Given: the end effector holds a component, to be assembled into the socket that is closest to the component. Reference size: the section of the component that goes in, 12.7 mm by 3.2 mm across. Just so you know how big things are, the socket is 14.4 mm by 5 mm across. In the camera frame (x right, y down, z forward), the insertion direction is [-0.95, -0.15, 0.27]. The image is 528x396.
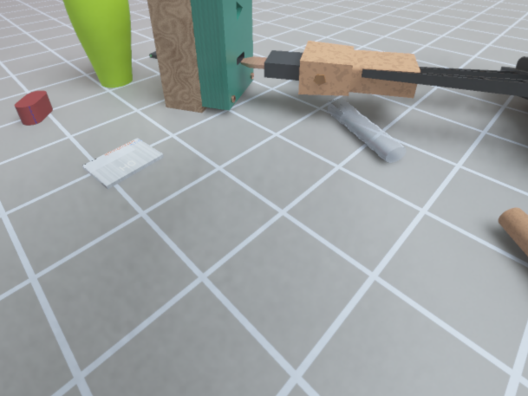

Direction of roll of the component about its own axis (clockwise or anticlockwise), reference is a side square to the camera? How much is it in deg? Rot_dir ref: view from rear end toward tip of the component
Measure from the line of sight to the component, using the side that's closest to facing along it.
23 deg anticlockwise

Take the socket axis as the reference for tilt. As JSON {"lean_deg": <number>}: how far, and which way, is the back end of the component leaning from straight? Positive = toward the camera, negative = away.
{"lean_deg": -3}

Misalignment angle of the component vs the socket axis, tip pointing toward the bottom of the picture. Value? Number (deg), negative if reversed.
1

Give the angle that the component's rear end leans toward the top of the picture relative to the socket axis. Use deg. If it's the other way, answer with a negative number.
1

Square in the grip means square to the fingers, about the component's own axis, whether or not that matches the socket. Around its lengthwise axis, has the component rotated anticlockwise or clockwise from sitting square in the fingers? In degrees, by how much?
17 deg anticlockwise

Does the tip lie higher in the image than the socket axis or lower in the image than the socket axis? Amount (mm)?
1.8 mm lower

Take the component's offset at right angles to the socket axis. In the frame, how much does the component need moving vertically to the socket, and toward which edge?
1.8 mm, toward the top edge
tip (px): [242, 61]
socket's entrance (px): [240, 58]
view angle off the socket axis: 70 deg
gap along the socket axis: 1.3 mm
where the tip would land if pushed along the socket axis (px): [240, 61]
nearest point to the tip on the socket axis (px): [242, 58]
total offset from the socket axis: 1.8 mm
